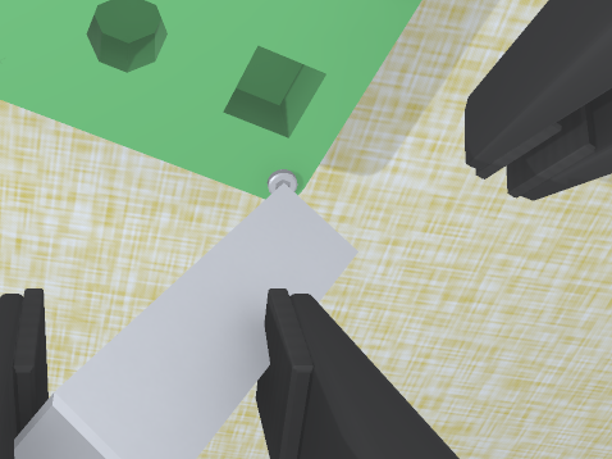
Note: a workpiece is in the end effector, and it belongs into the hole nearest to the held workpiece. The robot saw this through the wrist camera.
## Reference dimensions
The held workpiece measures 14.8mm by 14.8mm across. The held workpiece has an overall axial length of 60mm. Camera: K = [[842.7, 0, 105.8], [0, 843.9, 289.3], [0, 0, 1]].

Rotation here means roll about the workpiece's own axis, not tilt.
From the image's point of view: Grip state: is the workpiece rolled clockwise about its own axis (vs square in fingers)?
yes
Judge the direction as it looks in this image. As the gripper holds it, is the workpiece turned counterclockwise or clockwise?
clockwise
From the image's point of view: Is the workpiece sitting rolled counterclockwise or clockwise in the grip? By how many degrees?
32.3° clockwise
